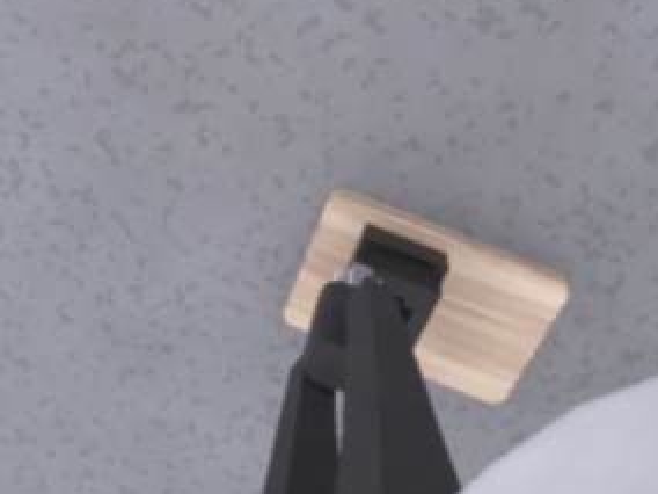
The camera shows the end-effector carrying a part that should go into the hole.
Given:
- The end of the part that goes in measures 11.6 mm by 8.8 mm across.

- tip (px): (355, 283)
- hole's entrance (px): (387, 313)
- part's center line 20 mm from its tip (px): (350, 315)
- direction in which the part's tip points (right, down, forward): [0.21, -0.42, 0.88]
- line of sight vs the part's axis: 22 deg
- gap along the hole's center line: 10.1 mm
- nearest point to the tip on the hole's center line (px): (386, 328)
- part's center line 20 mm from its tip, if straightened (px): (350, 315)

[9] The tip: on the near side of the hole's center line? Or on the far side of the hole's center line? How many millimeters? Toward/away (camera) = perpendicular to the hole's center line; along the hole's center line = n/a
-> 12.1 mm to the near side

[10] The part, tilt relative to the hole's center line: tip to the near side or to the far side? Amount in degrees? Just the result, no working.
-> 0 deg

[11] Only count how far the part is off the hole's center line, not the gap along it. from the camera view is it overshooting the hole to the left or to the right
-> to the left

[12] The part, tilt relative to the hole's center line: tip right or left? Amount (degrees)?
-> 0 deg
